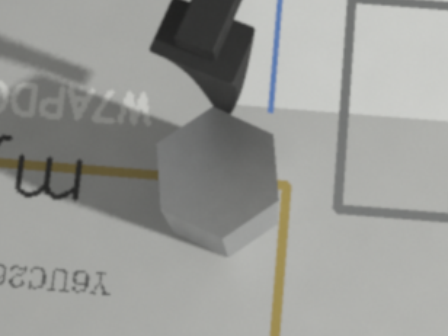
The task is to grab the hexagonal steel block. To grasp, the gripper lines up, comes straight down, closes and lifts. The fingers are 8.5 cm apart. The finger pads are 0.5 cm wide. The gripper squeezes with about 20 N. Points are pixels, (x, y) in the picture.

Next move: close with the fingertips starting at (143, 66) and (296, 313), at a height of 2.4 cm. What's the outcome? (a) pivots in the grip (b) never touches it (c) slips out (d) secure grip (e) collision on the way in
d
